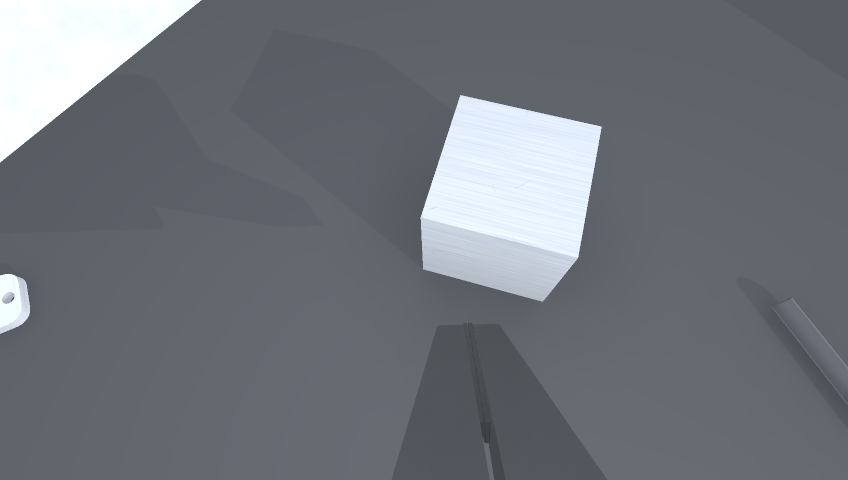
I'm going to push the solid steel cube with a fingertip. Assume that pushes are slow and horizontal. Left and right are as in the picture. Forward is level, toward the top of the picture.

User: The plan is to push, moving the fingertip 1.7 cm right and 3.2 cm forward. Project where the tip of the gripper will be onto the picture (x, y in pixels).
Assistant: (524, 218)

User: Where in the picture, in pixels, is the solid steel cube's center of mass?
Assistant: (504, 204)

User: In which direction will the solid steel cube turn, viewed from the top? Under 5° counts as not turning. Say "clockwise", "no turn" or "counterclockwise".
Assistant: counterclockwise

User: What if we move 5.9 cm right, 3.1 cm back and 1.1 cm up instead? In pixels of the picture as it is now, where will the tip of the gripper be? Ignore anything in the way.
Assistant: (761, 469)

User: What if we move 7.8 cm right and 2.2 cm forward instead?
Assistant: (754, 249)

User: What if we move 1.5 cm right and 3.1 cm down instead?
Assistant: (509, 352)

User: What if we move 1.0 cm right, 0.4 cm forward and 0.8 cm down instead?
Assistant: (503, 323)

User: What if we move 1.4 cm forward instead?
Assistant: (465, 280)
